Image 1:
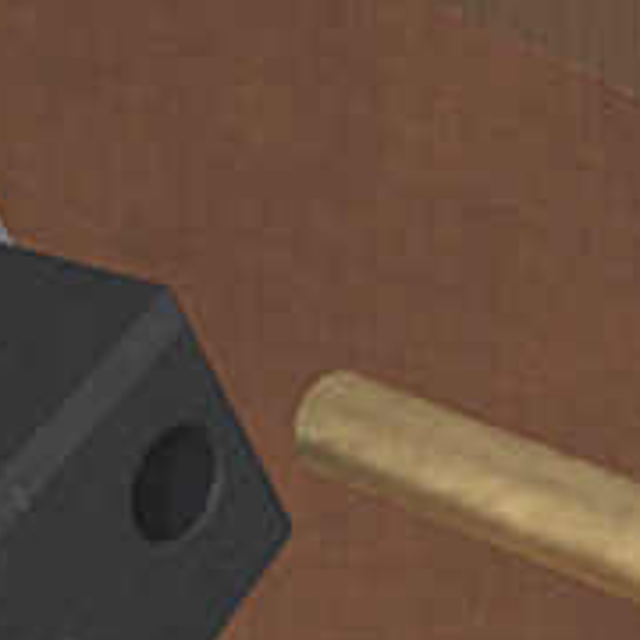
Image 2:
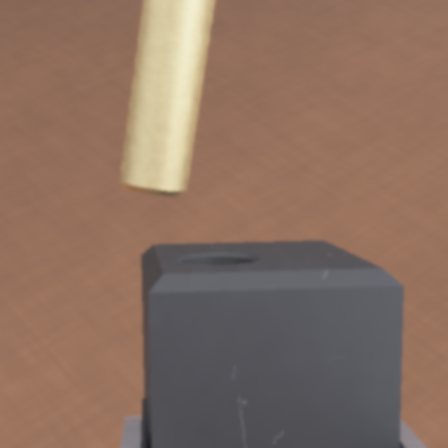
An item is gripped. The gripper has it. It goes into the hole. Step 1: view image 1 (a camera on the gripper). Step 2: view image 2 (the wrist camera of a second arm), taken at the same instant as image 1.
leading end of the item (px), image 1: (326, 417)
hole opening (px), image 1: (179, 485)
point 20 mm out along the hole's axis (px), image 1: (378, 542)
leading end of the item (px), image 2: (152, 191)
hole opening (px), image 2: (218, 258)
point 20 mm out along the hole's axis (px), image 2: (216, 119)
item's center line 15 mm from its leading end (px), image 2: (167, 82)
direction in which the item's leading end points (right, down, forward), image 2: [-0.14, 0.97, 0.18]
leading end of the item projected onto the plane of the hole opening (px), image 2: (153, 263)
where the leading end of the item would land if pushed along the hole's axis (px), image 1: (229, 391)
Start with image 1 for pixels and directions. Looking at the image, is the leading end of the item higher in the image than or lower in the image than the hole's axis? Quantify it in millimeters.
9 mm higher
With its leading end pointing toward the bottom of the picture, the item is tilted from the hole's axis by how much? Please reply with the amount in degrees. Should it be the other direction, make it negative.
-6
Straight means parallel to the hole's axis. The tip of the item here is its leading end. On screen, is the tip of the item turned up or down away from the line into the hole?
up
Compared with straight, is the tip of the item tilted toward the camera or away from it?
The tip is tilted 8° away from the camera.
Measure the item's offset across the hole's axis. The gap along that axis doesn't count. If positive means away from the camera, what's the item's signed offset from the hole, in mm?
+3 mm
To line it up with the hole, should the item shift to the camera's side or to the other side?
the camera's side
